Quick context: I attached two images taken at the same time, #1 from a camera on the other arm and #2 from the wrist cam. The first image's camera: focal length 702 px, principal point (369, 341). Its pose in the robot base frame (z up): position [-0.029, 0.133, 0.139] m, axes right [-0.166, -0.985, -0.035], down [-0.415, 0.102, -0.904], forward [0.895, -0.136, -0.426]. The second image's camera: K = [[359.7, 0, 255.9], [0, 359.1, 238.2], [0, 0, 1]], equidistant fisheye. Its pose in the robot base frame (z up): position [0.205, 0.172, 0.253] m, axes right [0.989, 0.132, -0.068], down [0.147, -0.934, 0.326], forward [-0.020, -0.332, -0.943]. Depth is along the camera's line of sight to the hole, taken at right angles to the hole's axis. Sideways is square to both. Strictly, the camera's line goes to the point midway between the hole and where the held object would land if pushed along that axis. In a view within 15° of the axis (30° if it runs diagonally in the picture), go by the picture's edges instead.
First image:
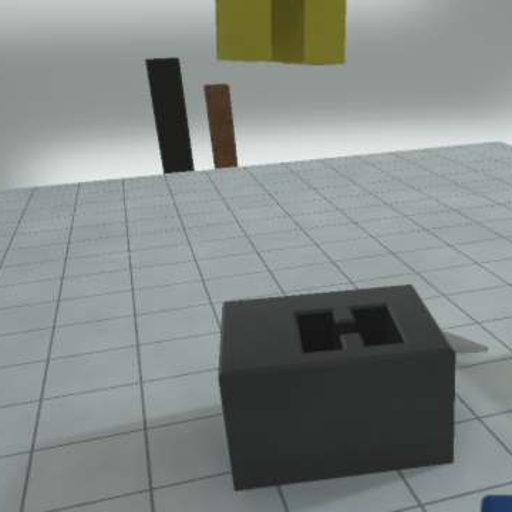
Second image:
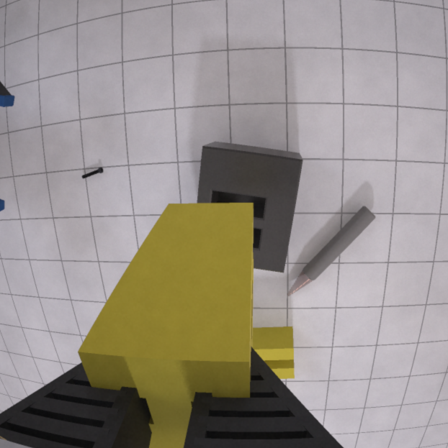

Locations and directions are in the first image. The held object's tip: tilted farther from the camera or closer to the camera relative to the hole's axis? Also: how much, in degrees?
5.0° closer
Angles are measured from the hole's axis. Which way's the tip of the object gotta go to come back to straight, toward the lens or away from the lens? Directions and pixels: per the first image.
Away
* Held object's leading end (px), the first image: (277, 61)
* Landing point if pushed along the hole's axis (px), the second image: (238, 195)
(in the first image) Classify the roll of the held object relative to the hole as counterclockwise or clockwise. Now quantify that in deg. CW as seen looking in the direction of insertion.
7.4° counterclockwise
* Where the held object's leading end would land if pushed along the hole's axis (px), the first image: (300, 331)
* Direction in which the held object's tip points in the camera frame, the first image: [-0.04, 0.94, 0.34]
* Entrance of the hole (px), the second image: (235, 220)
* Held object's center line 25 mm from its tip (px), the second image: (203, 275)
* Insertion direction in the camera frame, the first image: [0.04, 0.90, 0.43]
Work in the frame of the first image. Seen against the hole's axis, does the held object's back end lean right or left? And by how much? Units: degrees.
4.9° right
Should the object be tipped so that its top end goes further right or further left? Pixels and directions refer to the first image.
left
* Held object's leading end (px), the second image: (212, 241)
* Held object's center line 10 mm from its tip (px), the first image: (277, 23)
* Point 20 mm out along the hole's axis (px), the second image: (231, 230)
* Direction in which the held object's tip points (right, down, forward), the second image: [0.00, -0.42, 0.91]
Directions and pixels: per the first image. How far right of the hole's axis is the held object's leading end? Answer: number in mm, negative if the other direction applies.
-15.9
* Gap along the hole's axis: 83.9 mm
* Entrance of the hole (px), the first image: (347, 326)
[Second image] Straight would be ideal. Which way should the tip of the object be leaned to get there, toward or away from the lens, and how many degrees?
Away from the lens, 3.6°
